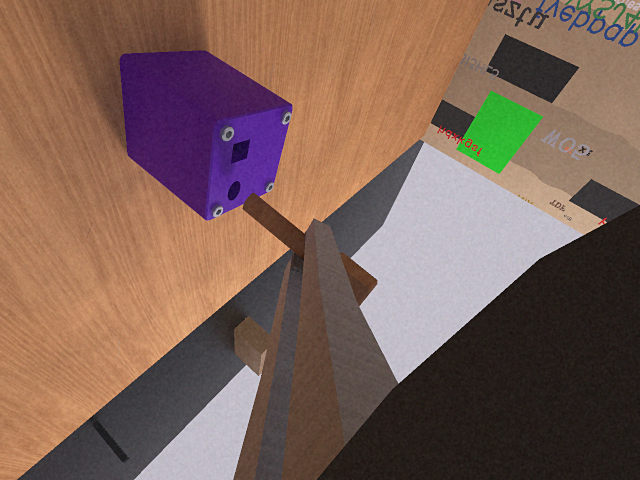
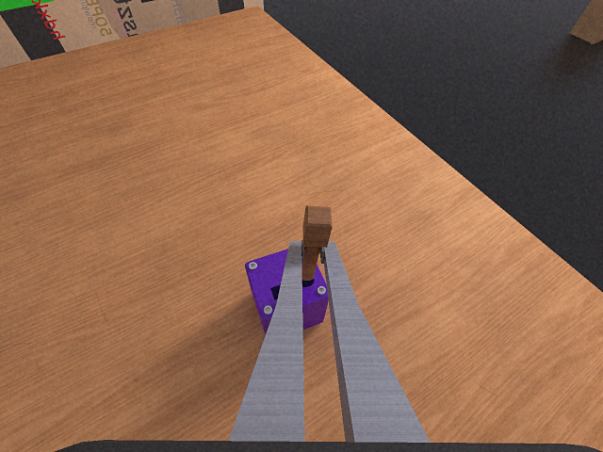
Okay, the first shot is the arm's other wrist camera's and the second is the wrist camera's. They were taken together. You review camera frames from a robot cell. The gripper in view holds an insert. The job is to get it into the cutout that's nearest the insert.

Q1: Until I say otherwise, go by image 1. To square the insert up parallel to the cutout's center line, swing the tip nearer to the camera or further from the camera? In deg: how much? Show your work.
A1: If it were straight, the insert would be seen about 61° from end-on
It's seen about 65° from end-on
Its tail end leans 65 - 61 = 4° further from the camera, so its tip points nearer to the camera
So: 4° further
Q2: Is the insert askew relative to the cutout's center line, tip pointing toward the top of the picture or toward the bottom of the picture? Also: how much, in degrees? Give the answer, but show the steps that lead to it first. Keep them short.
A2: Tip at x=248, y=201
50 mm back along its center line: x=334, y=271
If it were straight, that would be at x=335, y=267
The difference has a component of 4.1 px toward the bottom of the picture
At about 2.41 px/mm, that's 4.1 / 2.41 = 1.7 mm
Its tail end leans asin(1.7 / 50) = 2° that way, so its tip points toward the top of the picture
So: 2° up
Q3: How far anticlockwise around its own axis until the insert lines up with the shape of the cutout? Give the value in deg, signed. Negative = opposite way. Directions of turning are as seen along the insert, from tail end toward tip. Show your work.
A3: Across its tip, its midline runs from x=244, y=209 to x=253, y=192
Matched to the cutout, that would run from x=246, y=208 to x=251, y=193
So it's rolled about 22° clockwise
So: 22
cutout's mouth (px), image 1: x=234, y=190
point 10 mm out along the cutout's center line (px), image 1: x=249, y=202
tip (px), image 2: x=306, y=276
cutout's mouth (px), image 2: x=306, y=281
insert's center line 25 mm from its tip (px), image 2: x=310, y=257
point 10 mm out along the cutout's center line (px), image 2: x=307, y=275
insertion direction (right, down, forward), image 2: [-0.02, 0.56, 0.83]
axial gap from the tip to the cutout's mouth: 9.6 mm
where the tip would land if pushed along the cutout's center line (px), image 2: x=306, y=282
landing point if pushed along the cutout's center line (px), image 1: x=233, y=189
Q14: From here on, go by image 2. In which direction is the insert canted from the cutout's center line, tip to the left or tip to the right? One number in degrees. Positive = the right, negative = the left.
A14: -3
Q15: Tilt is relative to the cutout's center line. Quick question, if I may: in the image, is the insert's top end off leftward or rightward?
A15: It is off 3° rightward.
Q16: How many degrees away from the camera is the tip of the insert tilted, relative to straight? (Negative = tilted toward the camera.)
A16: -3°
